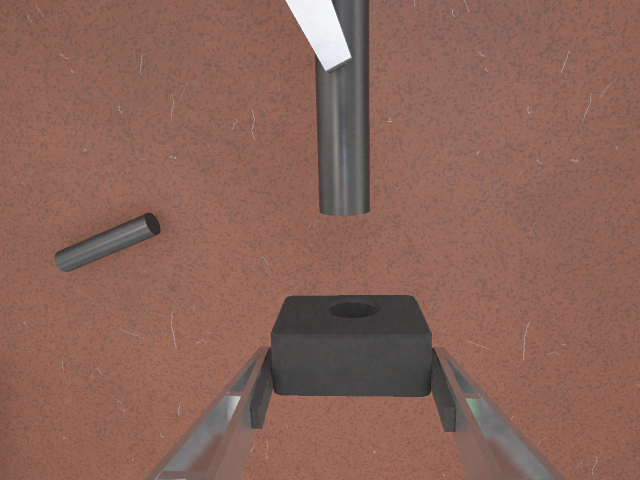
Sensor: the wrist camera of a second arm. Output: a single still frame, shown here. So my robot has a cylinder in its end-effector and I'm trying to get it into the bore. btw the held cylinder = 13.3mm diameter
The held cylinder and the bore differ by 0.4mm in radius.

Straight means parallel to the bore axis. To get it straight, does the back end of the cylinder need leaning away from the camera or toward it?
Away from the camera

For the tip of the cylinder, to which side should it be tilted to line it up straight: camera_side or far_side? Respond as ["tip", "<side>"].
["tip", "camera_side"]

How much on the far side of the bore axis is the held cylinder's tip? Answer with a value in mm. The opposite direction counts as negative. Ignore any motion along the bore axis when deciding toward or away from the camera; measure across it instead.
-5.2

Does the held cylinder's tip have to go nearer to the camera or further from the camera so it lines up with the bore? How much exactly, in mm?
5.2 mm further
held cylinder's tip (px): x=344, y=211
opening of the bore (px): x=352, y=307
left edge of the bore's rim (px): x=328, y=307
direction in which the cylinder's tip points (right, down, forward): [0.03, 0.97, 0.23]
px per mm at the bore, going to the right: 3.5

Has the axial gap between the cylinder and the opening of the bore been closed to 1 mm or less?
no
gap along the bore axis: 28.5 mm
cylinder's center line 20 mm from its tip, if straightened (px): x=343, y=133
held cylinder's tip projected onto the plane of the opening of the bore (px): x=346, y=314
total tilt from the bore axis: 3°
